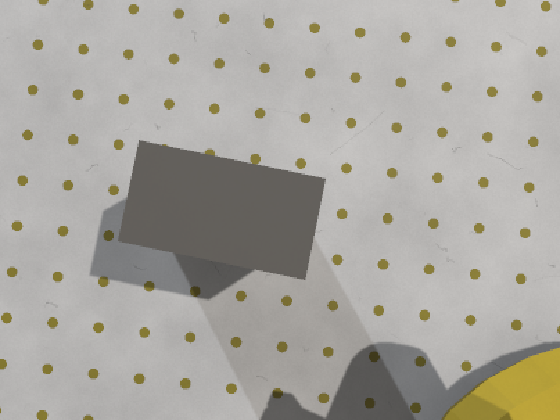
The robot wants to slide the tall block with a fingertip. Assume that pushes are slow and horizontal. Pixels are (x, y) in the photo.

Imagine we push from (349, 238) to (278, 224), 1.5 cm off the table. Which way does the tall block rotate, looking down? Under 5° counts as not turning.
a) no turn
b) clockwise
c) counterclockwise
a
